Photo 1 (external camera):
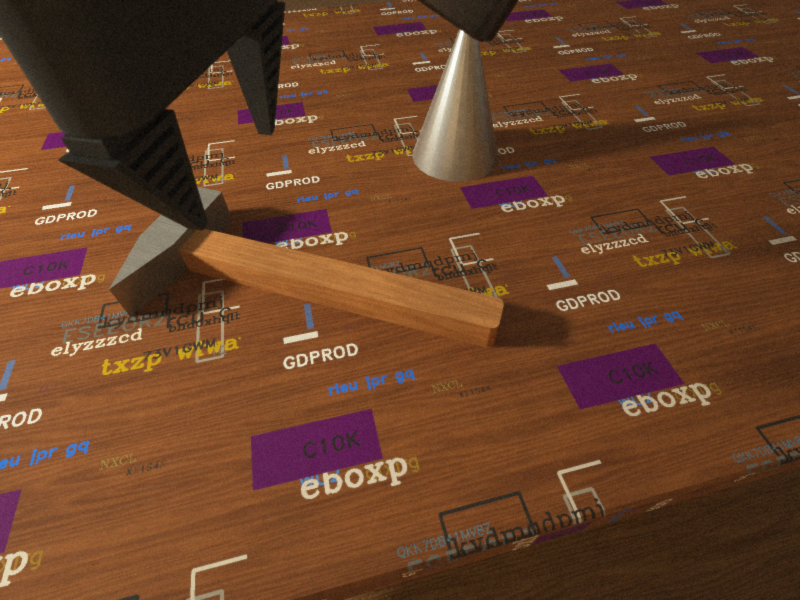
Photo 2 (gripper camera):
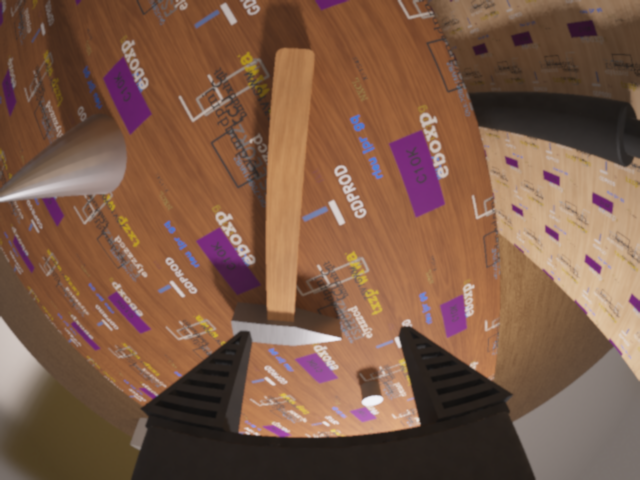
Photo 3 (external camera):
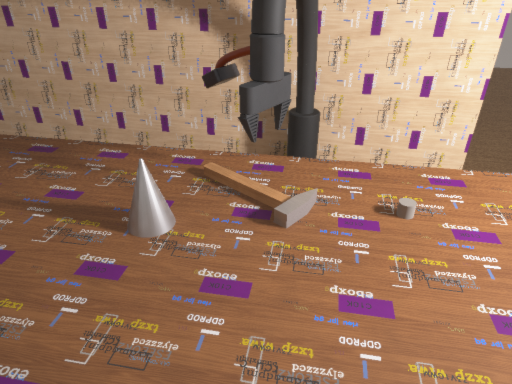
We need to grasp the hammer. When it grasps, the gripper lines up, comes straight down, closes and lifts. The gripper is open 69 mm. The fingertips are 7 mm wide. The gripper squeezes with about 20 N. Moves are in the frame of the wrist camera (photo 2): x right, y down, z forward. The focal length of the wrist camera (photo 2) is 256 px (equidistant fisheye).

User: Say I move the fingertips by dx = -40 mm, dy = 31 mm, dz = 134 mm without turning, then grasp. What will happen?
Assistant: A finger hits the hammer on the way in.

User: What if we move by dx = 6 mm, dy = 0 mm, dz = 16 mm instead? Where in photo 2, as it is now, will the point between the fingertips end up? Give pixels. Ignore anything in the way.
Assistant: (336, 324)

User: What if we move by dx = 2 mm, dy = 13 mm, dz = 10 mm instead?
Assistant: (329, 352)
